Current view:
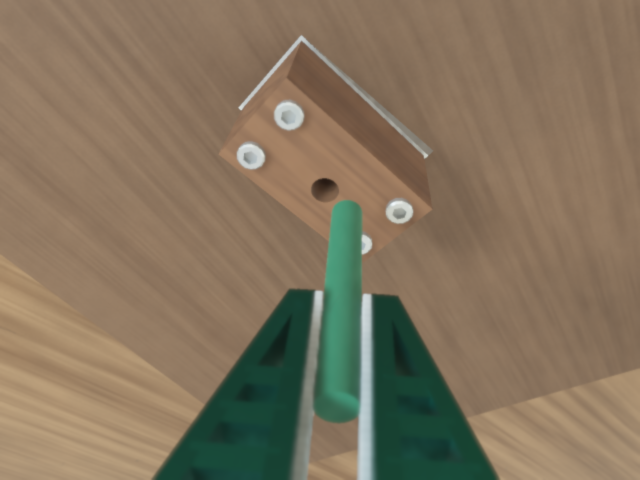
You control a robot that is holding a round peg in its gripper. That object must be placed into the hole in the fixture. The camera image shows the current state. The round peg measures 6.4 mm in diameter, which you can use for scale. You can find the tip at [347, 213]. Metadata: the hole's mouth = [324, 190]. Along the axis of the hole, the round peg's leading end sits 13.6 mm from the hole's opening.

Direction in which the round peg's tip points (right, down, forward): [0.07, -0.56, 0.82]
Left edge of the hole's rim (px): [310, 188]
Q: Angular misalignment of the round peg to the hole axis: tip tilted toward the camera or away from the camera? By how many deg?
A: Away, 2°
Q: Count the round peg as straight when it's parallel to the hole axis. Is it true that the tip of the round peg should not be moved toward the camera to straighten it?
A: No
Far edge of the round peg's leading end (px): [345, 225]
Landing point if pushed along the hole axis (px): [349, 180]
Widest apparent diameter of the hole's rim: 28 px
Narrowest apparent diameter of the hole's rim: 24 px
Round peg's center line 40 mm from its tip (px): [339, 355]
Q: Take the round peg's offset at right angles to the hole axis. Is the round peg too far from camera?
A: No
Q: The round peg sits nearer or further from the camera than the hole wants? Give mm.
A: Nearer, 3.3 mm.
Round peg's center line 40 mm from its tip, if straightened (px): [335, 360]
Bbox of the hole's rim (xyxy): [310, 178, 338, 202]
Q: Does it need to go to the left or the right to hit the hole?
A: left
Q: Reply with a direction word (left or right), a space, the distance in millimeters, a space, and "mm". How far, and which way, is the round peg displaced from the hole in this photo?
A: right 5.4 mm
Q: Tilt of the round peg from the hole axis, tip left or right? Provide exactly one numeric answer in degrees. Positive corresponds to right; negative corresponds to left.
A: -1
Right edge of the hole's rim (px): [338, 192]
